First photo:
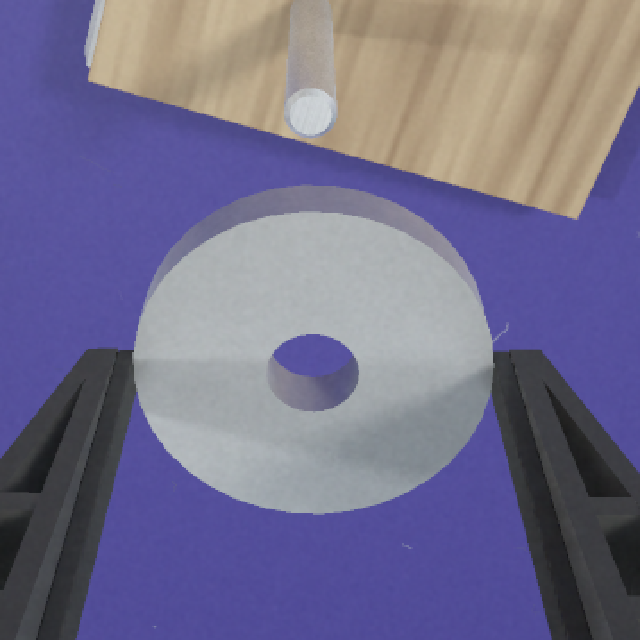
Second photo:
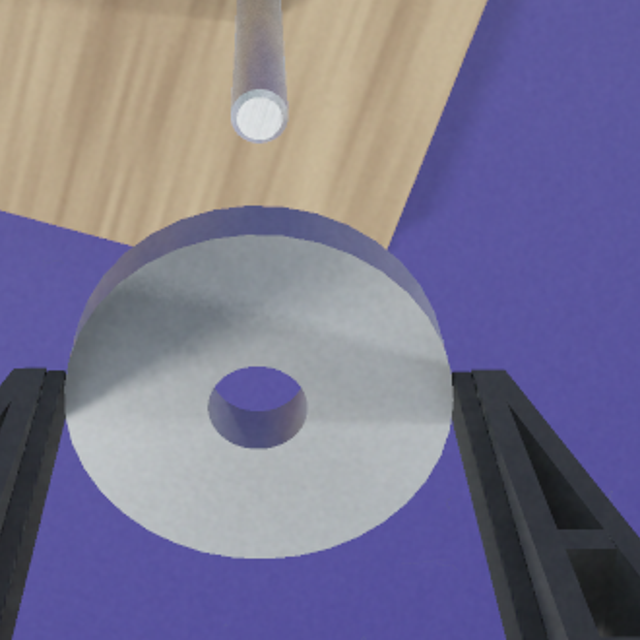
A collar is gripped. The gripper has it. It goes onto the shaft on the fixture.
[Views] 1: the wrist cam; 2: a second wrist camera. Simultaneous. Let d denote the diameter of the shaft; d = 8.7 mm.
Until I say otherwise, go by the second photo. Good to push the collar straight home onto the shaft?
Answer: Yes. It's lined up and straight, so guide it straight on.
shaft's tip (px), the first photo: (310, 115)
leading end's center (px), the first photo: (312, 340)
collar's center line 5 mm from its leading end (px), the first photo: (312, 366)
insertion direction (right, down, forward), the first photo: [0.03, -0.45, 0.89]
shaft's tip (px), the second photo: (259, 118)
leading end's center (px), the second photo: (257, 371)
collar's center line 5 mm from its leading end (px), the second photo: (257, 400)
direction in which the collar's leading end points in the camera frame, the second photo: [0.03, -0.45, 0.89]
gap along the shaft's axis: 68.4 mm
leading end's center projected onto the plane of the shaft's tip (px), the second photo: (257, 120)
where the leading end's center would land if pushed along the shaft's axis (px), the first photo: (312, 114)

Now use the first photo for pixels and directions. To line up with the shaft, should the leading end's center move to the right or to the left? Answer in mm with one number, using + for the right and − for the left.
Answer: -0.3

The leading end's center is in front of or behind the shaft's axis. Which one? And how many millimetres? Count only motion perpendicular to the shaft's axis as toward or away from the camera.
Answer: 0.2 mm in front
